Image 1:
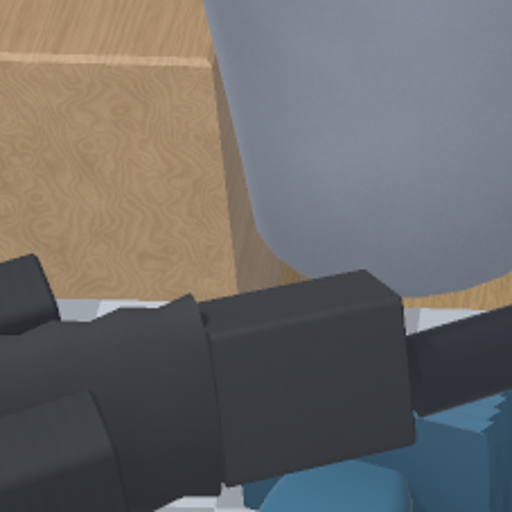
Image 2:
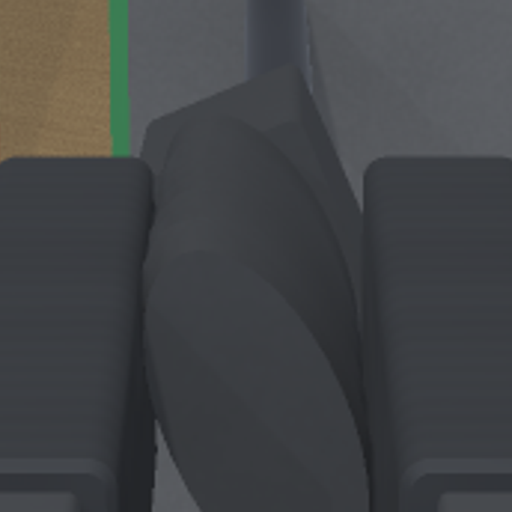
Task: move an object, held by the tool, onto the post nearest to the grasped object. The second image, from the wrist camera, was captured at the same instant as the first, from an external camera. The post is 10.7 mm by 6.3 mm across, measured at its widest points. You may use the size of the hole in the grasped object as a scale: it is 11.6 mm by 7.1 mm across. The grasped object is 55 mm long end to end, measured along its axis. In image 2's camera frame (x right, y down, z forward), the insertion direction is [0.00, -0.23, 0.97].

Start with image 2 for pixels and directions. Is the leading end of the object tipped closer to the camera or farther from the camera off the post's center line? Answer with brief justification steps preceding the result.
If it were straight, the object would be seen about 19° from end-on
It's seen about 14° from end-on
Its back end leans 19 - 14 = 5° closer to the camera, so its leading end points farther from the camera
Final answer: Farther
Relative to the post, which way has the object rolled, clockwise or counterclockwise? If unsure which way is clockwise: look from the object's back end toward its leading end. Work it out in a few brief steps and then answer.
Across its leading end, its midline runs from (186, 224) to (340, 160)
Matched to the post, that would run from (180, 192) to (346, 192)
So it's rolled about 23° counterclockwise
Final answer: Counterclockwise
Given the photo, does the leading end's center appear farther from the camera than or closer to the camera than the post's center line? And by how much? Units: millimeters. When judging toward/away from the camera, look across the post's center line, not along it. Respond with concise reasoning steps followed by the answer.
Image 2: leading end at (263, 192), post at (280, 218)
Image 1: leading end at (391, 355), post at (413, 377)
Let g be the gap along the axis, d the offset away from image 2's camera, and s the offset to the right in image 2
s ≈ -1.3 mm
In image 2 it looks -2.1 mm out along the axis: 0.34 g + 0.94 d + 0.01 s = -2.1
In image 1 it looks 1.7 mm out along the axis: 0.97 g + 0.16 d - 0.17 s = 1.7
Solving: g = 2.0 mm, d = -2.9 mm
Final answer: Closer, 2.9 mm
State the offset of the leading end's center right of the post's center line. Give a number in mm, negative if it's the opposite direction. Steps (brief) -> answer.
Leading end at (263, 192), post at (280, 218)
Gap along the axis ≈ 2.0 mm
Pushed straight on, it lands at (263, 184)
Its miss has a component of 16.6 px left
Scale that way ≈ 12.57 px/mm
Offset = 16.6 / 12.57 = 1.3 mm
Final answer: -1.3
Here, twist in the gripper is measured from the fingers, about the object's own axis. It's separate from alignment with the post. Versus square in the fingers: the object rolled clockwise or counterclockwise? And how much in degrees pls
Counterclockwise, 23 degrees
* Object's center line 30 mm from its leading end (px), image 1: (126, 412)
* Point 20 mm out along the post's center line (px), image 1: (242, 428)
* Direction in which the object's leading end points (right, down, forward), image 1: [0.90, -0.17, 0.40]
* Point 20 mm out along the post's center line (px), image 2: (282, 313)
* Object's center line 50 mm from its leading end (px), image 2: (257, 397)
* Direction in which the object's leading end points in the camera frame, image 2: [0.01, -0.14, 0.99]
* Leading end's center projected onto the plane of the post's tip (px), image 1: (407, 350)
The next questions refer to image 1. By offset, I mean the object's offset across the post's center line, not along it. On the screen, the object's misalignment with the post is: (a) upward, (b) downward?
(a) upward
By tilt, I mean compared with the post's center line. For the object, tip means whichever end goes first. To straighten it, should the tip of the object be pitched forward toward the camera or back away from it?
The tip should be pitched forward toward the camera.
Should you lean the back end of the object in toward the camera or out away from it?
away
